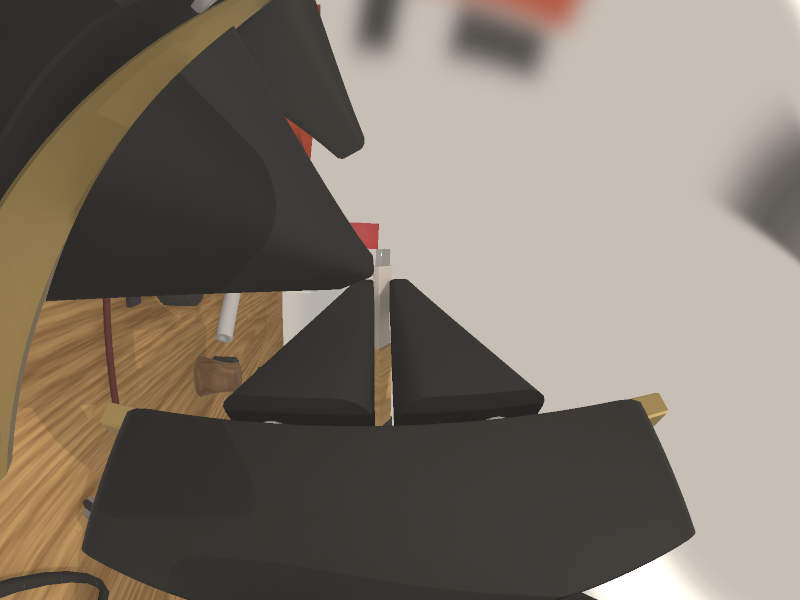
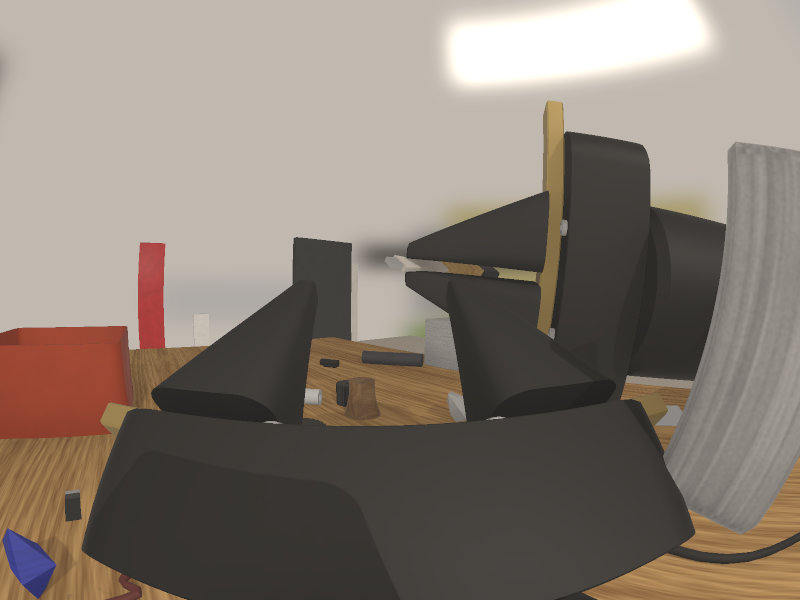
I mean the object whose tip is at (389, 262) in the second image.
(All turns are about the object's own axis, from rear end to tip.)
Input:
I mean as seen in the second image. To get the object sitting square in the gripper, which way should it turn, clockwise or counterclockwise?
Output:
Counterclockwise
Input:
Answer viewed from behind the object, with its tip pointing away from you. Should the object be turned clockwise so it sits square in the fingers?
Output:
Yes
